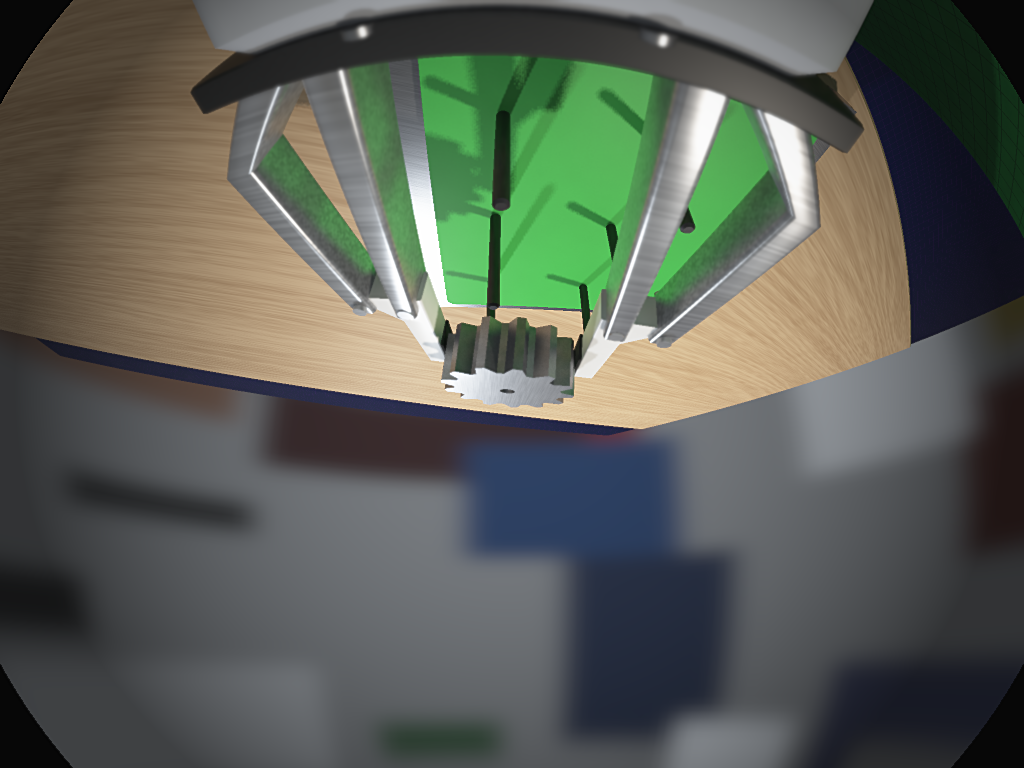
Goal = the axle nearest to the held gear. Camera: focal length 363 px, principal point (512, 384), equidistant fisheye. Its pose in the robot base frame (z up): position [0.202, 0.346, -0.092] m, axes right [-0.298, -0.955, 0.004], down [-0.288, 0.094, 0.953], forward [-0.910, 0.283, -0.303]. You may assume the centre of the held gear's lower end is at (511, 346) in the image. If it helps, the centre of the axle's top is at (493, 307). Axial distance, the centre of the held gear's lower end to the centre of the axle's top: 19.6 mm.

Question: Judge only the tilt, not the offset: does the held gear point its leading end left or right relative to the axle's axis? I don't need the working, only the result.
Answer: right
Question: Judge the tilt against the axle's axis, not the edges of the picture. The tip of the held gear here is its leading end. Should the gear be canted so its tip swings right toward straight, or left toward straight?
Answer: Left
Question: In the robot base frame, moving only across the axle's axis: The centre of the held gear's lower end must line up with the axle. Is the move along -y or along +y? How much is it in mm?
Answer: 8.5 mm +y
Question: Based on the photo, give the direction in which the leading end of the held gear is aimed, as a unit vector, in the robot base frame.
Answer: [-0.02, -0.09, -1.00]
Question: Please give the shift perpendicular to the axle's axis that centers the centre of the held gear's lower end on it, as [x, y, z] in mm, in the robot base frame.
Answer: [-2.1, 8.5, 0.0]
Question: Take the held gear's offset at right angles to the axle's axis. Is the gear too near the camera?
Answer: Yes
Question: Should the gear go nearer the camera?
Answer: No
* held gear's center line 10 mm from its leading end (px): (509, 370)
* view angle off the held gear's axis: 67°
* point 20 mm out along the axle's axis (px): (492, 351)
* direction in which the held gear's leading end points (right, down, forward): [0.08, -0.95, 0.30]
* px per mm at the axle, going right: 2.4
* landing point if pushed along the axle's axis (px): (511, 302)
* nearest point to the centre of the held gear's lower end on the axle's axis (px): (492, 350)
